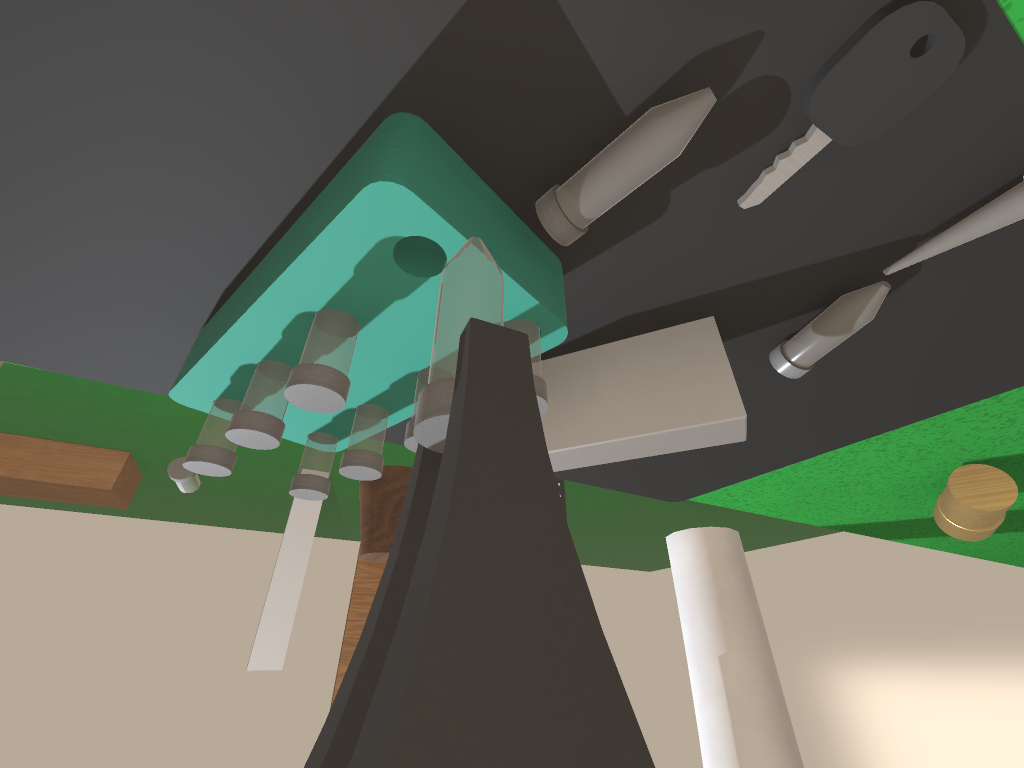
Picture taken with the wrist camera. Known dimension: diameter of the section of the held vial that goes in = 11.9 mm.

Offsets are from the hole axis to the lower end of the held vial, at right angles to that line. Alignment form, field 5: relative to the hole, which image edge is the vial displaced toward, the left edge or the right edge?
Right edge

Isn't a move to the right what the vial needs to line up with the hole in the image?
No

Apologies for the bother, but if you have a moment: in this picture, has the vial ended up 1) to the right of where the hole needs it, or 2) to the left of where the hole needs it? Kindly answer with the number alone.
1

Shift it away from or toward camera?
Away

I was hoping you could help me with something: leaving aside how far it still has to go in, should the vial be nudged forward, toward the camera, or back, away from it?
back

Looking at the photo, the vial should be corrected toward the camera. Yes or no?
No
